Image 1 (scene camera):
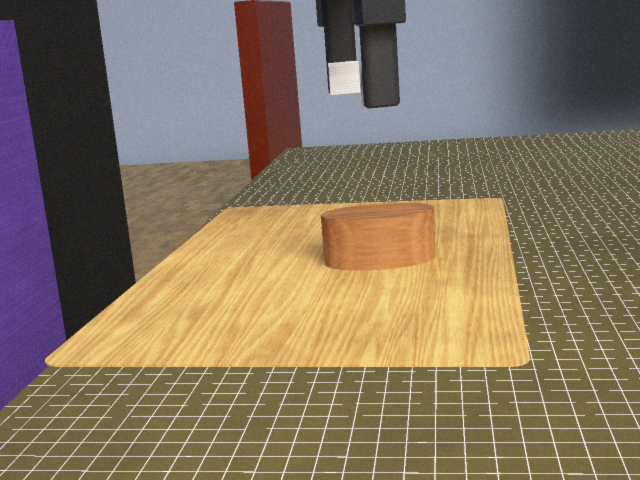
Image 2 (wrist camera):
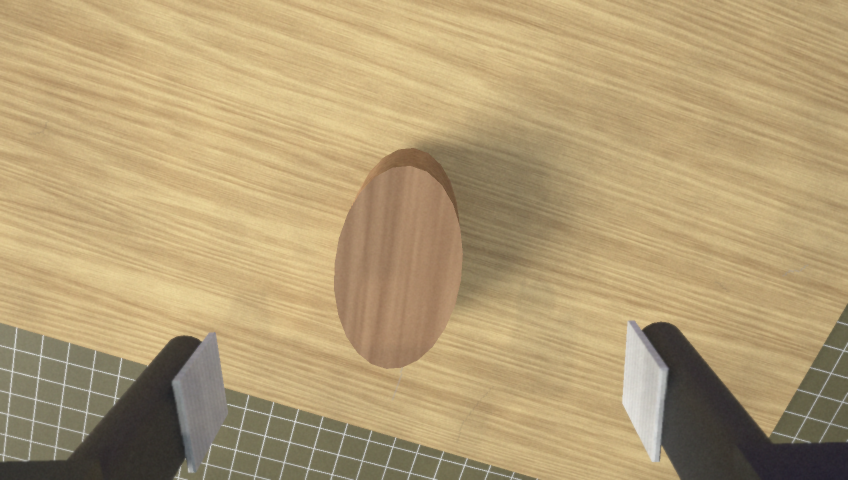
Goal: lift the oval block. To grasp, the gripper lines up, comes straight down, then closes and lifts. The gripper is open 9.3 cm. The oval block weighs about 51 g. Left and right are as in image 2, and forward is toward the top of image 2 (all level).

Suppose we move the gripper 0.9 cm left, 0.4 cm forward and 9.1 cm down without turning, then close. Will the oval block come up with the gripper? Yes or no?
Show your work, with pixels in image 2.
Open fingertips: (275, 238) and (529, 230)
Their height above the table: 1.5 cm
Way in: clear.
The fingers overlap it by 1.9 cm from their tips.
Width at the pads: 4.3 cm
Once gripped, the pads press on it head-on.
Weight: about 51 g
Center of mass: (400, 256), 0.8 cm horizontally from the middle of where it's gripped
The pads can hold that.
Answer: Yes
